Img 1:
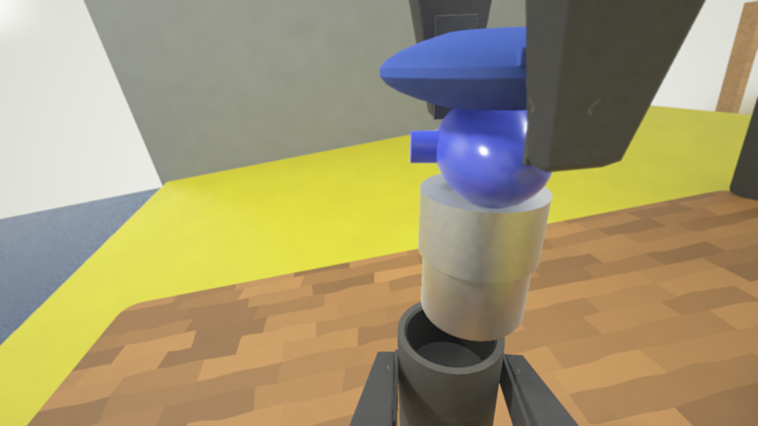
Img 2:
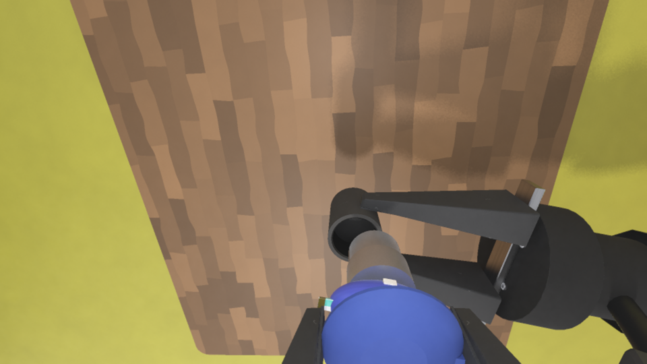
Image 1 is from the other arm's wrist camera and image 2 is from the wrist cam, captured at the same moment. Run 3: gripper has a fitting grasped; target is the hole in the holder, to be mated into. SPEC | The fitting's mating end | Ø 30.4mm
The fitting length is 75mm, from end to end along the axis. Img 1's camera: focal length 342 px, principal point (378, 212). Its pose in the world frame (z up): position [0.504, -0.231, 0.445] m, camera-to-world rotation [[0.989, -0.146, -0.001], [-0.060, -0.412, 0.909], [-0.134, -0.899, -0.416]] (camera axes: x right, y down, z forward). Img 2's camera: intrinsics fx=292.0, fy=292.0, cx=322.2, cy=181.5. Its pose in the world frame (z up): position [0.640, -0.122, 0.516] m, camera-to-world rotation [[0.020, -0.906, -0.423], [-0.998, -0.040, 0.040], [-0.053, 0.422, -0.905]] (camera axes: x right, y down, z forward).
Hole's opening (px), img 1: (449, 330)
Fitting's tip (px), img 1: (470, 306)
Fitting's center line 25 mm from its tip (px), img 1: (477, 234)
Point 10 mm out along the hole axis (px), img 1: (450, 308)
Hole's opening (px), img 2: (355, 239)
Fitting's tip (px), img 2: (373, 251)
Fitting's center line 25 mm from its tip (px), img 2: (378, 277)
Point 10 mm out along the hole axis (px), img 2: (356, 247)
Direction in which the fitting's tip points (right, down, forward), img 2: [0.07, -0.31, 0.95]
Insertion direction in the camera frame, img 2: [0.06, -0.33, 0.94]
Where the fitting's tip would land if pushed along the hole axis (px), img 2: (370, 236)
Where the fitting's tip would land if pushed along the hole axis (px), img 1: (466, 351)

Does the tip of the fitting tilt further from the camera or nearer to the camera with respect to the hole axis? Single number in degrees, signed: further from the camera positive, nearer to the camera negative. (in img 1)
-1

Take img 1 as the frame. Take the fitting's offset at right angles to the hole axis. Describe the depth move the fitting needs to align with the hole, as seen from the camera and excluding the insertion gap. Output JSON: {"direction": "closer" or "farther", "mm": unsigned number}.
{"direction": "farther", "mm": 9}

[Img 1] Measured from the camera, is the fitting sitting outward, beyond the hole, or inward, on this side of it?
Inward

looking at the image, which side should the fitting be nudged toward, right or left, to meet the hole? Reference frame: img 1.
left

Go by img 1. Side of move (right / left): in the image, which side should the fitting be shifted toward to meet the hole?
Left
